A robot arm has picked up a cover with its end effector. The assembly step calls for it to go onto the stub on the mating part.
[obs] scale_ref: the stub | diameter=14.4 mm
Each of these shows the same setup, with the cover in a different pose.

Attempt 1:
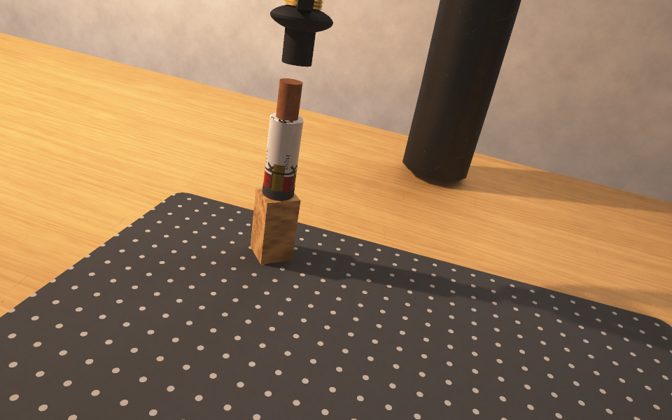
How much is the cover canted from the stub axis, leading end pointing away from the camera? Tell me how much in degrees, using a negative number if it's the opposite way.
-4

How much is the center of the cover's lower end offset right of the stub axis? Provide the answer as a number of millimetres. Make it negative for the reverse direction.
2.0

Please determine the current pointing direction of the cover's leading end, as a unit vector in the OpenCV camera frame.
[-0.15, 0.90, 0.40]

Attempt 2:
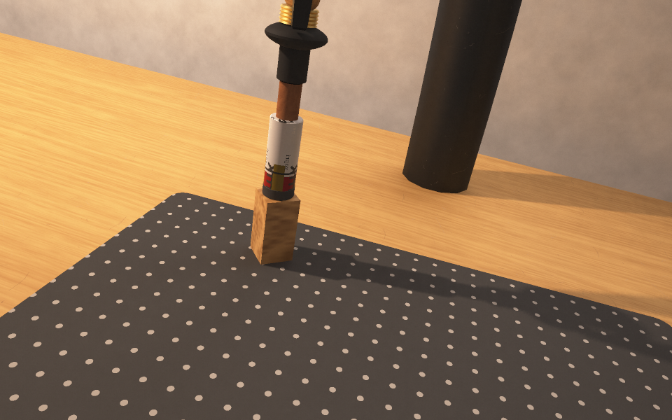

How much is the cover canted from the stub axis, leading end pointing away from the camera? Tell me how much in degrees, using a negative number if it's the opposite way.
0

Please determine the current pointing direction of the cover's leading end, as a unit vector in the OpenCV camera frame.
[-0.16, 0.88, 0.45]

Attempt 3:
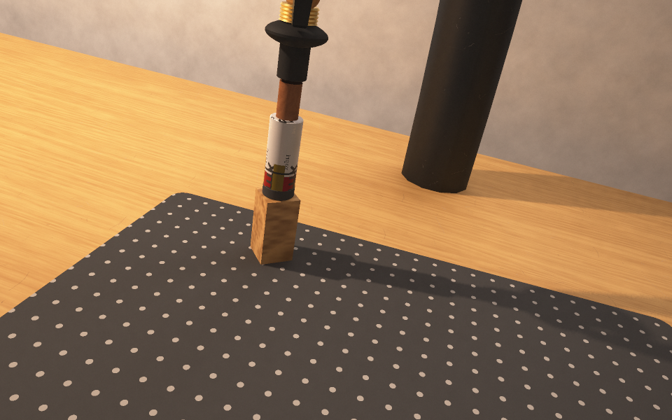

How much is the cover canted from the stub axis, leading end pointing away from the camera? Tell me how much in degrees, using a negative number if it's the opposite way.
0

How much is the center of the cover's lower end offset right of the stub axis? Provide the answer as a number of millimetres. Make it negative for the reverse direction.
0.0

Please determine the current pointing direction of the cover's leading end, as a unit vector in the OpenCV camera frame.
[-0.16, 0.88, 0.45]

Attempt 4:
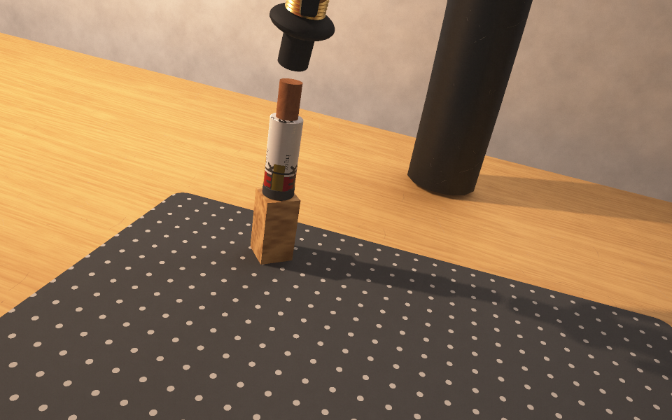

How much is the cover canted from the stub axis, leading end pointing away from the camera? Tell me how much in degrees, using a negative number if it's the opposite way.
15

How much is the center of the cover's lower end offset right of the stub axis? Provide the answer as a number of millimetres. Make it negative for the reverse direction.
-0.4

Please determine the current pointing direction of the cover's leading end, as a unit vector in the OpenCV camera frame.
[-0.27, 0.71, 0.65]

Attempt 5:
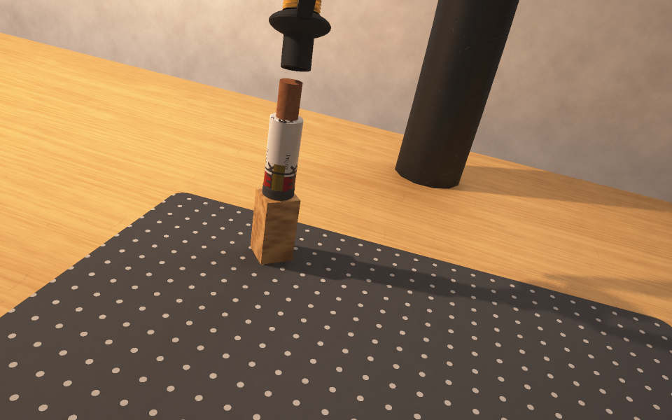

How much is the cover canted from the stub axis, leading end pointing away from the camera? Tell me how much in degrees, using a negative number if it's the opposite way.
-20

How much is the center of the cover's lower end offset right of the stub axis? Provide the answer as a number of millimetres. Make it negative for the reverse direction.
1.8

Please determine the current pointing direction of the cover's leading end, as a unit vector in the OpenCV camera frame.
[-0.11, 0.99, 0.12]

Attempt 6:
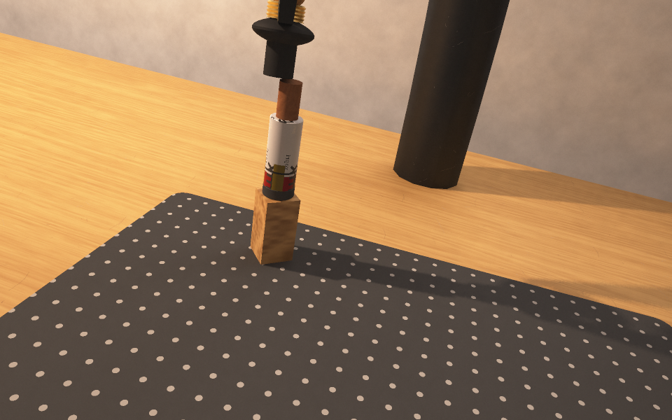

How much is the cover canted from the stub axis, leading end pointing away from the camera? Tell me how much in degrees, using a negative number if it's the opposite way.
-8

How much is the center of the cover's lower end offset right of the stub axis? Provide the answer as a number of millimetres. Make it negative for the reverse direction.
-8.4

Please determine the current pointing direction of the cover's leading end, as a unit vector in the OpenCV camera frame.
[-0.16, 0.93, 0.33]
